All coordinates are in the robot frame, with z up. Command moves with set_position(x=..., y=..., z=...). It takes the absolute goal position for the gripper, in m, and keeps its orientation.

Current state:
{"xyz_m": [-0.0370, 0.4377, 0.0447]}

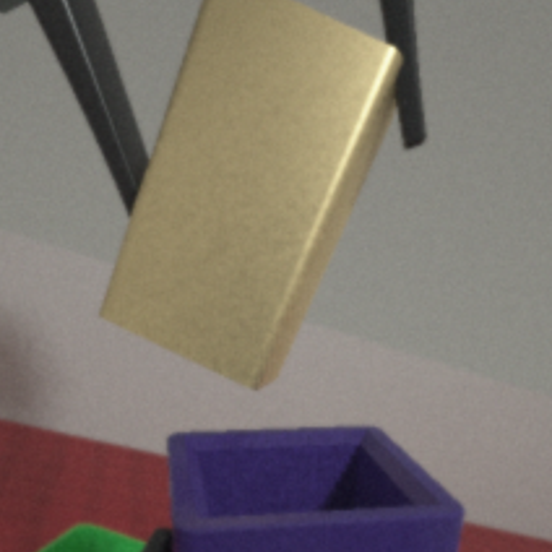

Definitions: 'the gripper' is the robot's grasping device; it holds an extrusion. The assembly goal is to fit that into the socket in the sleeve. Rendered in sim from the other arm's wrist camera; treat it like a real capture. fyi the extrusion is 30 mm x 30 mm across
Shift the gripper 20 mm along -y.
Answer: set_position(x=-0.0370, y=0.4177, z=0.0447)
